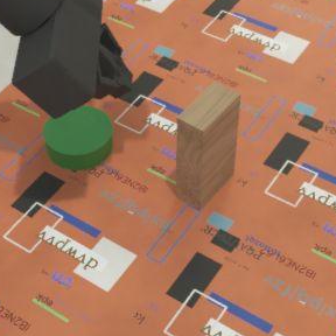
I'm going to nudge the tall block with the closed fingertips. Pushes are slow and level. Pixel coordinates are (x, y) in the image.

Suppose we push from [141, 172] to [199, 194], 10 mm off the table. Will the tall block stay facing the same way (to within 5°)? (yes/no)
no
